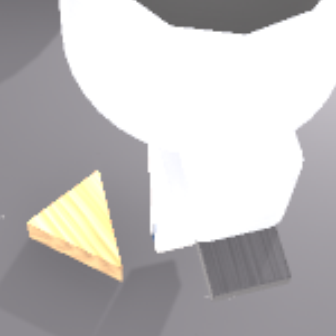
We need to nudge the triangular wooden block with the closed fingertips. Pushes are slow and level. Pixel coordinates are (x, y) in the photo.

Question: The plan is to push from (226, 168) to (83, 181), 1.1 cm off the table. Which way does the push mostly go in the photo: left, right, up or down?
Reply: left

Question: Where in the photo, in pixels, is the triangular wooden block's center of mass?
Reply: (82, 226)

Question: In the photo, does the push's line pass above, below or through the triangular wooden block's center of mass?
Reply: Above it

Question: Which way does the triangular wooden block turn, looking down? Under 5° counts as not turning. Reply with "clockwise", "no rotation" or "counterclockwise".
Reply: counterclockwise
